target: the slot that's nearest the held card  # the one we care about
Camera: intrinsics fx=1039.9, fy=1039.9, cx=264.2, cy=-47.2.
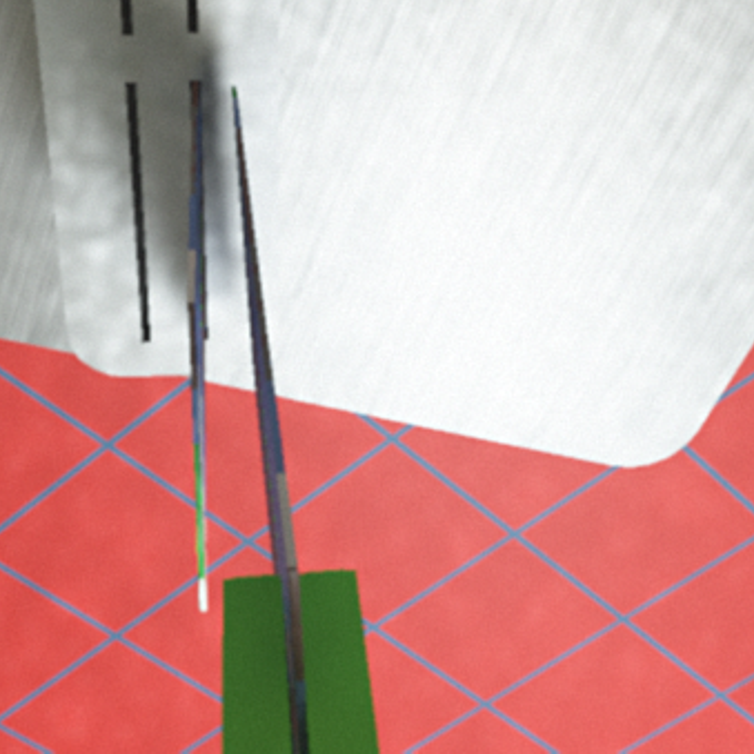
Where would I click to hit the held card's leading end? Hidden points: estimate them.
[244, 227]
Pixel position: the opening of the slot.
[139, 220]
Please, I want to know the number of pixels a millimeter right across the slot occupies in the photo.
5.8
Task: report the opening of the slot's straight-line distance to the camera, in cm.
18.7 cm
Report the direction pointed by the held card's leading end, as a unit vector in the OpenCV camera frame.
[-0.08, -0.35, 0.93]
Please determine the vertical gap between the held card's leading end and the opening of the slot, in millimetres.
5 mm
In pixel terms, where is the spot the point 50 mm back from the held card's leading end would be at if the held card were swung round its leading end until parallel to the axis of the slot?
[257, 481]
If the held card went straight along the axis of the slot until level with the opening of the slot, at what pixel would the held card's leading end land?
[243, 207]
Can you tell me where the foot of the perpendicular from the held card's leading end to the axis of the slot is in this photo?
[137, 240]
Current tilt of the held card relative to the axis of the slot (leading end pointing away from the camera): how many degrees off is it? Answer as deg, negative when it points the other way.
3
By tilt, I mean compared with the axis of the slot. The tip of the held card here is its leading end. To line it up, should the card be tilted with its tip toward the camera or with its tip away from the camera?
Tilt it 3° with its tip toward the camera.
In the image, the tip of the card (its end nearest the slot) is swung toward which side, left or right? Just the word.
left
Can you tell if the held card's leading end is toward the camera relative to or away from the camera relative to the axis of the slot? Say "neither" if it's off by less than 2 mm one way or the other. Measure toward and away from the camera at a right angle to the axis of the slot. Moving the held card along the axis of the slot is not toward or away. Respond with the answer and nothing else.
Toward
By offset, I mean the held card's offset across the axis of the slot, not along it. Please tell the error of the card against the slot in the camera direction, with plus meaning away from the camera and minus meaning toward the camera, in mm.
-3 mm
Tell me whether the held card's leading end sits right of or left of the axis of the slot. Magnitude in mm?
Right, 18 mm
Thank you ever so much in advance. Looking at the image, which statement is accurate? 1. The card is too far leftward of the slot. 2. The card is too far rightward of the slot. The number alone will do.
2
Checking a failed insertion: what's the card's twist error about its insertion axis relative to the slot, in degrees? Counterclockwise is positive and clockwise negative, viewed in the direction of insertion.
3°
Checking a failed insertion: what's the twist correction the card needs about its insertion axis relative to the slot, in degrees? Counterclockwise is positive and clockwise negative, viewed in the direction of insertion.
-3°
